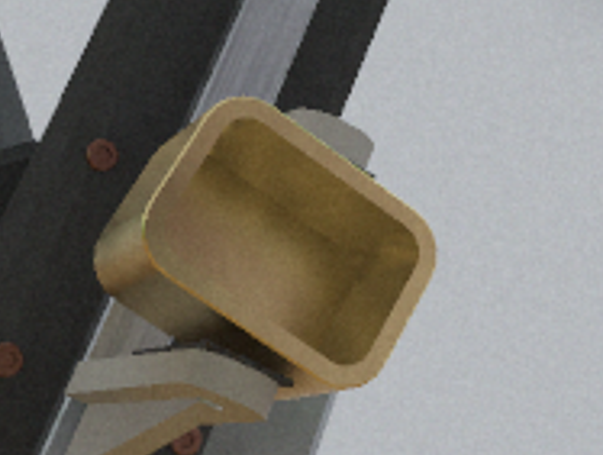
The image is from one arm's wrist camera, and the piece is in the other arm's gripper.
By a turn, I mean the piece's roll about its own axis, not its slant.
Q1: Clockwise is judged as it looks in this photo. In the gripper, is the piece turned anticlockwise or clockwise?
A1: clockwise
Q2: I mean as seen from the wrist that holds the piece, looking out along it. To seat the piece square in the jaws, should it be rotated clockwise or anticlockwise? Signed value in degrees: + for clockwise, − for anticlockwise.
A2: 9
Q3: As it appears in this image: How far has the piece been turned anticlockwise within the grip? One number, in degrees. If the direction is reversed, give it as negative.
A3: -9
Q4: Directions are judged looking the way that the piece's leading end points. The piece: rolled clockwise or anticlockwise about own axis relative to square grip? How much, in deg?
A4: 9° anticlockwise
